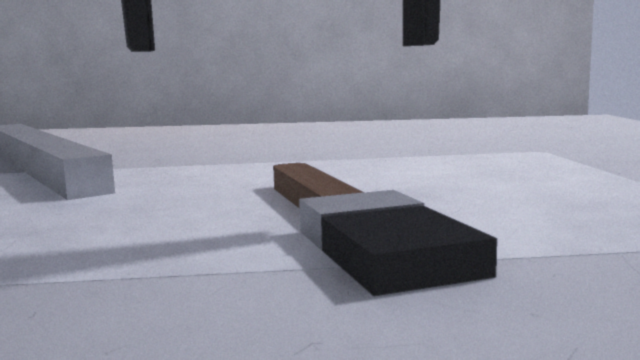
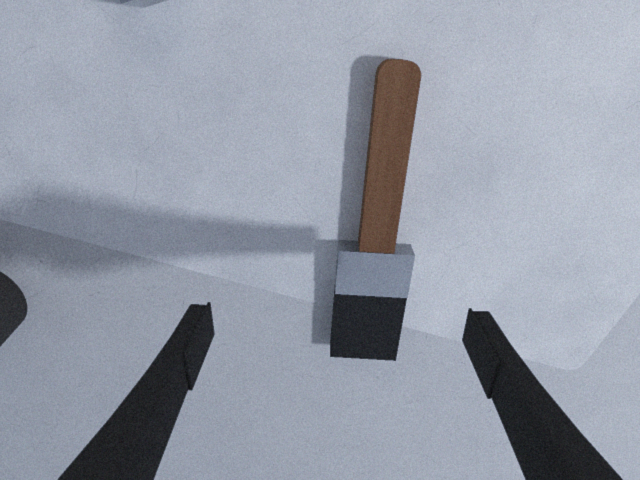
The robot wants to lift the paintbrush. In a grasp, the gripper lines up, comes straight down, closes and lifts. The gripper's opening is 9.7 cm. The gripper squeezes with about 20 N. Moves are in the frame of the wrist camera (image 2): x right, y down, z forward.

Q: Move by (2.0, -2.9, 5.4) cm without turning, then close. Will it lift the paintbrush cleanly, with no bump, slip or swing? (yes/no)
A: yes
